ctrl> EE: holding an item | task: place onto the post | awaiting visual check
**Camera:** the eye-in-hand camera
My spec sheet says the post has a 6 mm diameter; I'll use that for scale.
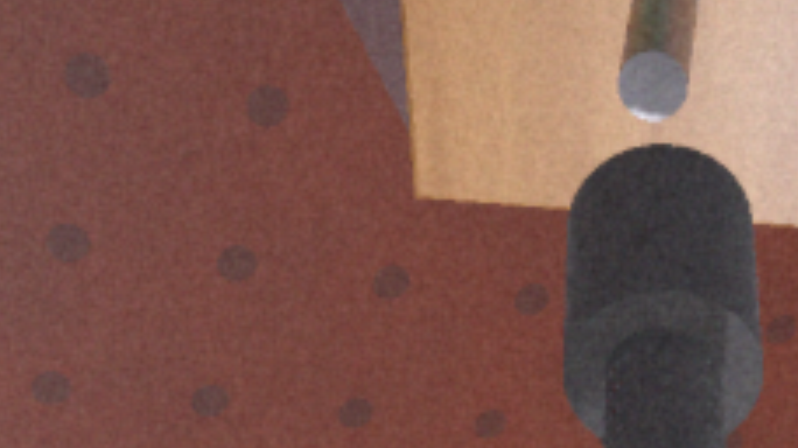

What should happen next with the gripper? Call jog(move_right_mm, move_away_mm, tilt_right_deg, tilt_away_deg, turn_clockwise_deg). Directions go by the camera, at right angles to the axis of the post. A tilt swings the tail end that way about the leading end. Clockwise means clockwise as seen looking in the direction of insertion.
jog(-2.2, -3.4, -5, -1, 0)

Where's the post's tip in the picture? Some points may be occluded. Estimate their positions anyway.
(652, 86)

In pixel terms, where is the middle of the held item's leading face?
(659, 227)

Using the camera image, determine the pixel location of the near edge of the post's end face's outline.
(657, 51)

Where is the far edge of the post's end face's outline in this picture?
(648, 120)

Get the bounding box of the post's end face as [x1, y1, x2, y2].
[617, 51, 687, 120]

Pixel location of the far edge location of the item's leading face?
(648, 305)

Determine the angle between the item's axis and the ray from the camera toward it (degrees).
34.3°

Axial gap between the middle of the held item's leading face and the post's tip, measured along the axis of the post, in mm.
14.7 mm

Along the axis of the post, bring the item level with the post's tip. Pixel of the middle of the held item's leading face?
(672, 128)
